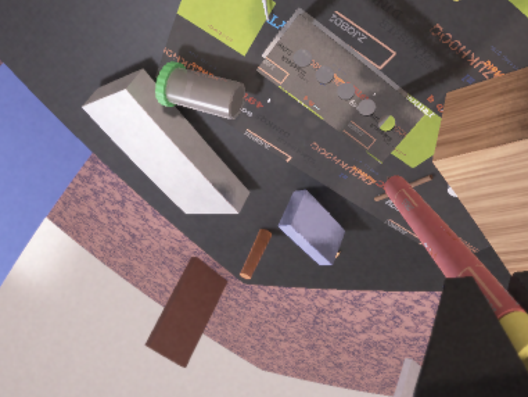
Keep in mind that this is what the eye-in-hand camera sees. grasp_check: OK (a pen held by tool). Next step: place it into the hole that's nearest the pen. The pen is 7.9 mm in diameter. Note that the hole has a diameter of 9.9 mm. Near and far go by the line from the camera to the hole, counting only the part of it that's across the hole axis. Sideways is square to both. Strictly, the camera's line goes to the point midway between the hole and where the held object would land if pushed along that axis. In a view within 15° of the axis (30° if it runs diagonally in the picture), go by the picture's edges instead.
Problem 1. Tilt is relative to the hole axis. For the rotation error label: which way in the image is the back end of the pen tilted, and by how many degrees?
Right, 6°
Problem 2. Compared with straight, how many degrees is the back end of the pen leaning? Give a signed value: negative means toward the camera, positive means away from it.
-8°
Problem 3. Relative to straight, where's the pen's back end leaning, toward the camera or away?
It's leaning toward the camera.
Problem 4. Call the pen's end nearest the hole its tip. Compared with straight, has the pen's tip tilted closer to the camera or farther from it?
Farther from the camera.
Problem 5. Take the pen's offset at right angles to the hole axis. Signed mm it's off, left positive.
4.1 mm
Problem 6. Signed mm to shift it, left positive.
-4.1 mm
